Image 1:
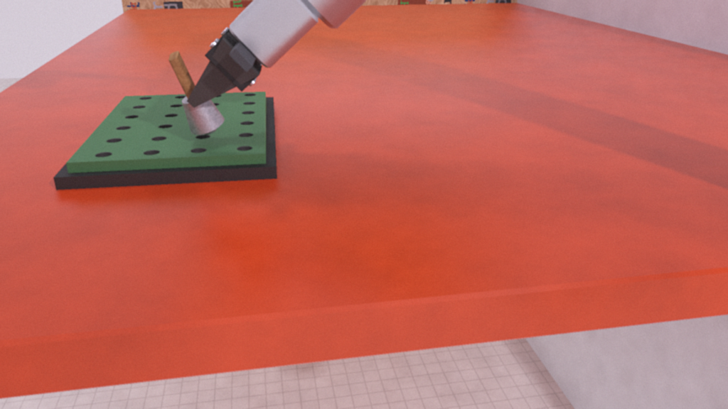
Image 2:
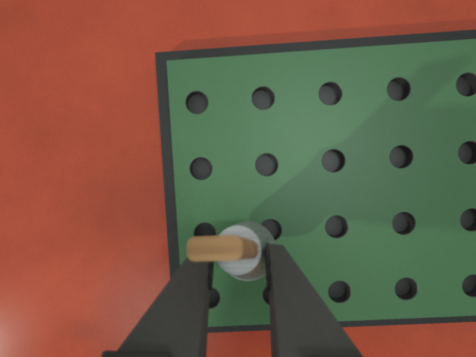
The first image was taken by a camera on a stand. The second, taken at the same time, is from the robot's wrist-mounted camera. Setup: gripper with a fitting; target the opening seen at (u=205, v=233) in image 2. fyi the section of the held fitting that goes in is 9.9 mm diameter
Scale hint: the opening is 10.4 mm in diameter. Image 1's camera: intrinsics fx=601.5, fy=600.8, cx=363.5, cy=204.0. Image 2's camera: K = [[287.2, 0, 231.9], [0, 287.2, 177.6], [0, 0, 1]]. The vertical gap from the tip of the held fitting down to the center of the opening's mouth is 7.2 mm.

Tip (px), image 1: (210, 131)
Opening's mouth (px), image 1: (198, 150)
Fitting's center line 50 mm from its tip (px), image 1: (180, 68)
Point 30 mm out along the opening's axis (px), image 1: (193, 108)
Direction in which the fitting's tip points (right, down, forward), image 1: [0.26, 0.78, 0.57]
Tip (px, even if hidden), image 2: (249, 250)
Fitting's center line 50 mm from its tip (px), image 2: (222, 248)
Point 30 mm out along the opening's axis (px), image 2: (195, 252)
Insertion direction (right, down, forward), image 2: [0.03, -0.04, 1.00]
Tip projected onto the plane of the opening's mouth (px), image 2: (248, 246)
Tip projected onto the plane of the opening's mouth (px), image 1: (211, 140)
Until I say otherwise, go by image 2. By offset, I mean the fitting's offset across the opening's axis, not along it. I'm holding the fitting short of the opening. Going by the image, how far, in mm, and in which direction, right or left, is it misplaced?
21.1 mm, right
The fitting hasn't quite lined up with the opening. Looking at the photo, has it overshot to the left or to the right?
It has overshot to the right.
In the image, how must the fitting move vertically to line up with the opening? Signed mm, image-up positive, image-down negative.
+5.9 mm
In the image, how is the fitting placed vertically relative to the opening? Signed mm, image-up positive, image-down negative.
-5.9 mm
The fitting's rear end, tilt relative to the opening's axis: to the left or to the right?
Left
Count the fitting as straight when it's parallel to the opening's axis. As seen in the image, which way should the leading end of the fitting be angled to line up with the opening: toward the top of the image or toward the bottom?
top
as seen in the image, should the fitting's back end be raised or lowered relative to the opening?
it should be lowered.
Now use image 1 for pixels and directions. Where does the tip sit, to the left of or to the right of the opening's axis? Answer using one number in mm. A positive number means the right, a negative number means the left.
+9.6
